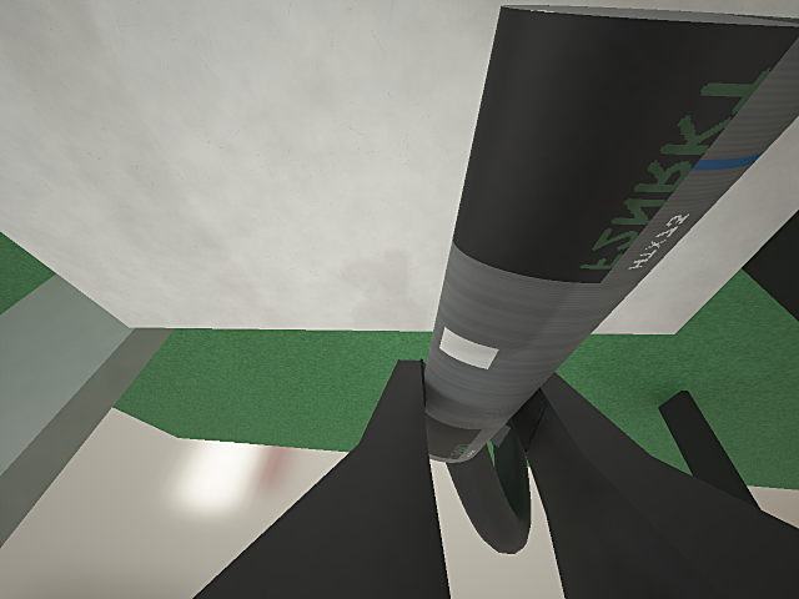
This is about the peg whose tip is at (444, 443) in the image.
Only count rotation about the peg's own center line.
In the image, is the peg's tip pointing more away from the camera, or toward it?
Away
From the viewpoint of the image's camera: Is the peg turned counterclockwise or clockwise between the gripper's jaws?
Clockwise
